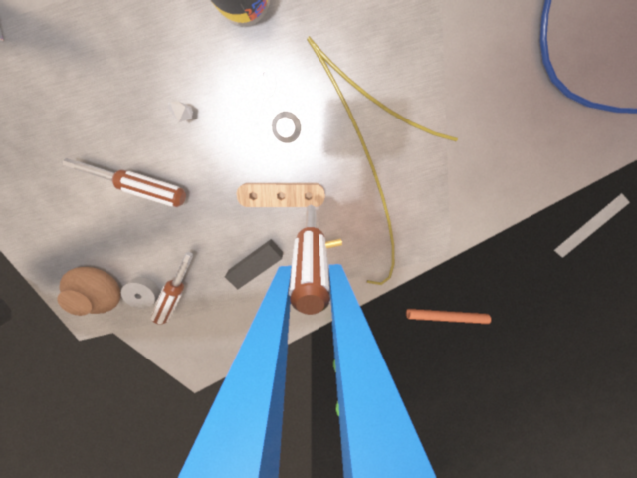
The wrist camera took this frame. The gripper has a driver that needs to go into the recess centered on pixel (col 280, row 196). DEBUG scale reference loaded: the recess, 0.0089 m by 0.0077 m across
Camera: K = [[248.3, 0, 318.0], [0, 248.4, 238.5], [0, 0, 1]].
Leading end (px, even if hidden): x=310, y=208
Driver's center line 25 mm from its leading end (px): x=310, y=223
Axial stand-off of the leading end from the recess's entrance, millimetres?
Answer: Hard to tell at this size: roughly 32 to 58 mm. A closer look would help.
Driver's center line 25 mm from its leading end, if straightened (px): x=310, y=218
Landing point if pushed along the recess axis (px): x=310, y=195
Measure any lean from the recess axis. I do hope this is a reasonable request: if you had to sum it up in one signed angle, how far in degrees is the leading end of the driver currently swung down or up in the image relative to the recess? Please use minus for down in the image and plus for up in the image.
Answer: +8.5°
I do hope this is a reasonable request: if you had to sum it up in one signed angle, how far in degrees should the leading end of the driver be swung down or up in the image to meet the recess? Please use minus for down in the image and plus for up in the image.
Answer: -8.5°
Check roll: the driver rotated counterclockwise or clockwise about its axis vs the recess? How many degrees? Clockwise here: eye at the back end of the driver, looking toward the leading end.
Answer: Hard to tell from this view: probably between 18.0 degrees clockwise and 12.0 degrees counterclockwise. I'd look again from closer, or from another side.
